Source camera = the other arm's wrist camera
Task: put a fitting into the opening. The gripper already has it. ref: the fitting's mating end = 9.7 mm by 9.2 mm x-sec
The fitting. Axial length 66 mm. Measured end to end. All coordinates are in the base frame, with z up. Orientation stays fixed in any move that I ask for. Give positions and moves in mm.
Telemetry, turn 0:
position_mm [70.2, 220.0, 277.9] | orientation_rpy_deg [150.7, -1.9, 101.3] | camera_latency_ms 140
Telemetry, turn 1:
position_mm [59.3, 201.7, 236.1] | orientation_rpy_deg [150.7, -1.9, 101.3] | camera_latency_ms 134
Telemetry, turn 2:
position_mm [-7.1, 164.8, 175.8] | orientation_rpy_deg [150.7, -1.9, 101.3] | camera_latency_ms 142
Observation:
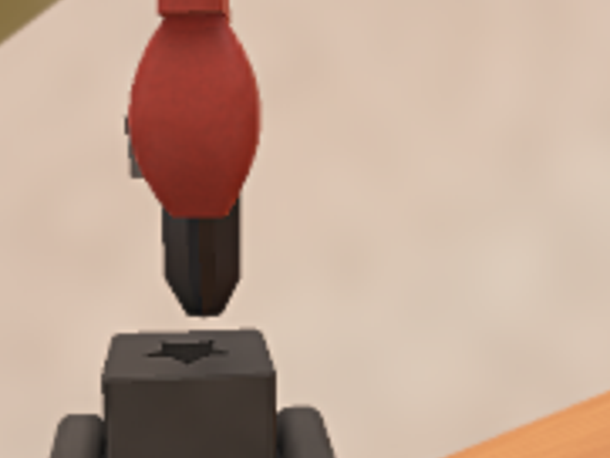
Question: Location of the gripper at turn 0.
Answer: [70.2, 220.0, 277.9]
